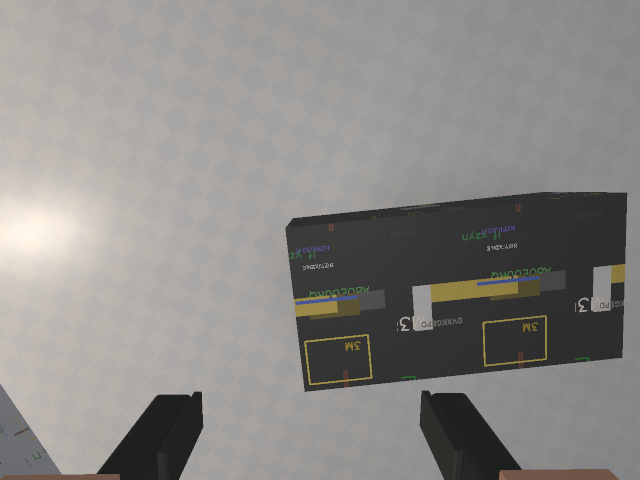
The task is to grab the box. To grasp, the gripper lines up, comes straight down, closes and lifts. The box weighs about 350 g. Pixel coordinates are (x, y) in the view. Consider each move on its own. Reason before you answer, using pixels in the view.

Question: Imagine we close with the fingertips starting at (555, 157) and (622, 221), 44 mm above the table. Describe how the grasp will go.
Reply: Way in: clear.
The fingers overlap it by 28 mm from their tips.
They meet a corner or a slope.
That's too steep for friction to hold.
Answer: It slips out as the fingers close.

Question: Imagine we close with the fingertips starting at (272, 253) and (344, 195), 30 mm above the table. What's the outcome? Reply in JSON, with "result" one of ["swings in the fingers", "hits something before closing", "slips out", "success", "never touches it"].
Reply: Way in: clear.
The fingers overlap it by 42 mm from their tips.
They meet a corner or a slope.
That's too steep for friction to hold.
Answer: {"result": "slips out"}
